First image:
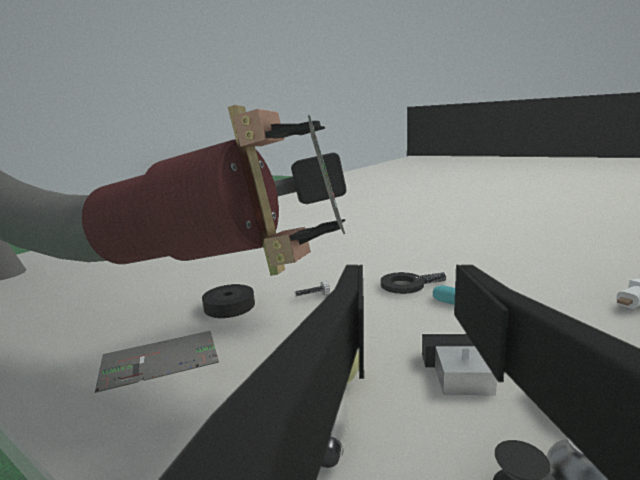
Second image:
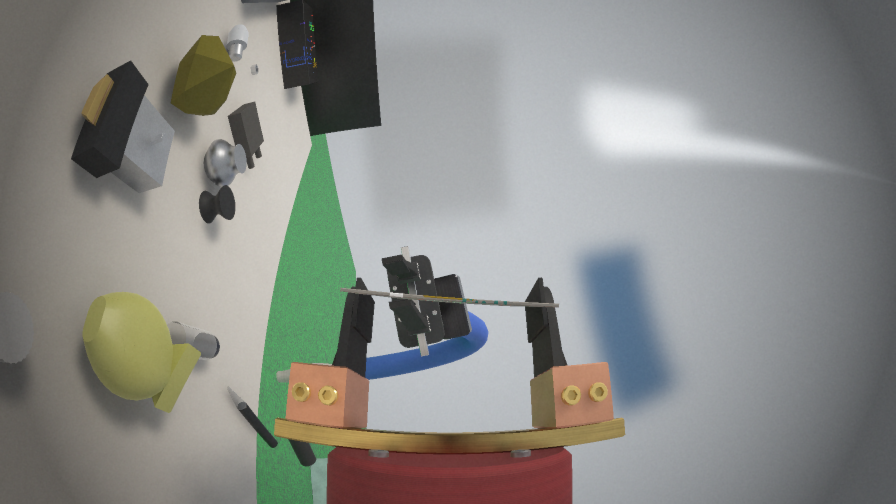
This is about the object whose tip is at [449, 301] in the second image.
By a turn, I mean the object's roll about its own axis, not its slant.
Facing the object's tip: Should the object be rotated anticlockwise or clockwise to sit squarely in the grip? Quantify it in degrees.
clockwise, 4 degrees

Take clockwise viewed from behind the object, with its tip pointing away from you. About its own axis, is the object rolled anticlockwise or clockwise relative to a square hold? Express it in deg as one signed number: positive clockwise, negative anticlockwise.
4

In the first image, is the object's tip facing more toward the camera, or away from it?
toward

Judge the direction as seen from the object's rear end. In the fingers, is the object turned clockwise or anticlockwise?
clockwise

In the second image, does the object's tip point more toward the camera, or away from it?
away

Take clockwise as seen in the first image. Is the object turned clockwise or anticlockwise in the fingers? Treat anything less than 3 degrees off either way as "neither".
anticlockwise
